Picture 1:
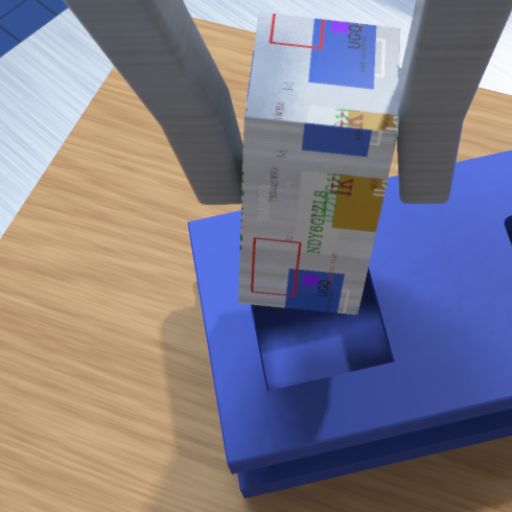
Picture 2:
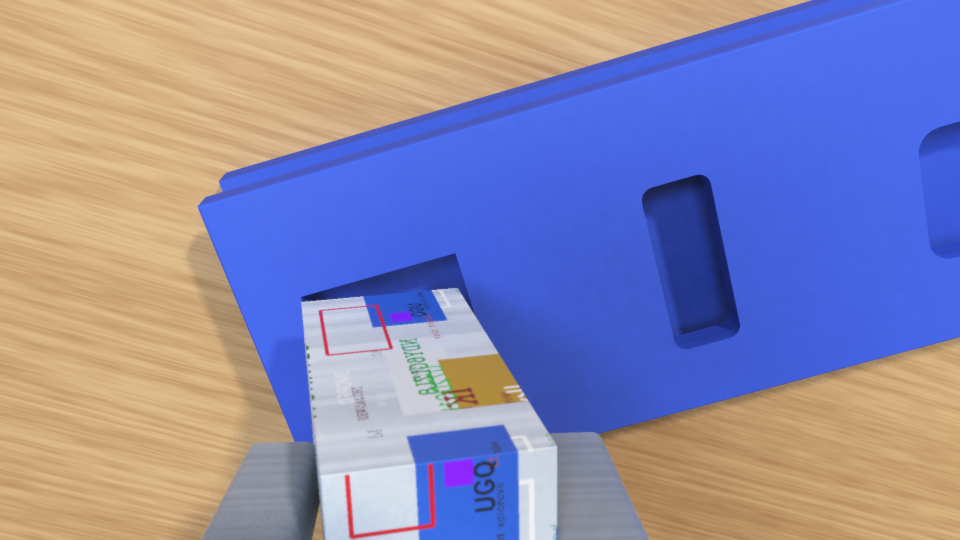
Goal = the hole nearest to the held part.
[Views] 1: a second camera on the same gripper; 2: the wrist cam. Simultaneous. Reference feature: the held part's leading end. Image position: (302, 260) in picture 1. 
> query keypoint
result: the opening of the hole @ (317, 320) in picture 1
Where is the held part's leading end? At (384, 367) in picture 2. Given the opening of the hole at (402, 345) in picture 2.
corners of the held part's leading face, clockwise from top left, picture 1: (250, 208), (361, 220), (357, 315), (238, 303)
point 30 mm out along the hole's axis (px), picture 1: (303, 249)
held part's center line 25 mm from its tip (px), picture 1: (311, 186)
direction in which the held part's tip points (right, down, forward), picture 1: [-0.11, 0.55, 0.83]
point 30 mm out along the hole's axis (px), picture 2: (394, 430)
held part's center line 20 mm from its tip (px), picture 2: (401, 420)
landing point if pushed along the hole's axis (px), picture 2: (390, 321)
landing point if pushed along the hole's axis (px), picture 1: (311, 301)
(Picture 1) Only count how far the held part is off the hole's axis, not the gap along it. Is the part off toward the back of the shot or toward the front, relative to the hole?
Toward the back
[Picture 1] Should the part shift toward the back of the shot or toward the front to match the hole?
Toward the front
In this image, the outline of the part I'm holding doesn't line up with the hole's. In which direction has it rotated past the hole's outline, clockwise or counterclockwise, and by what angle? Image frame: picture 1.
Clockwise, 15°.
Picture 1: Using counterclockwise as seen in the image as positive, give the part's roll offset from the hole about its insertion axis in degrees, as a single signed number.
-15
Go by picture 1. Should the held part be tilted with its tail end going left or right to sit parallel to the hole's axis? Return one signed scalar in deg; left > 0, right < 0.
+11
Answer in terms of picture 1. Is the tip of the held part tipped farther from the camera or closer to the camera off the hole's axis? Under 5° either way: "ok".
ok
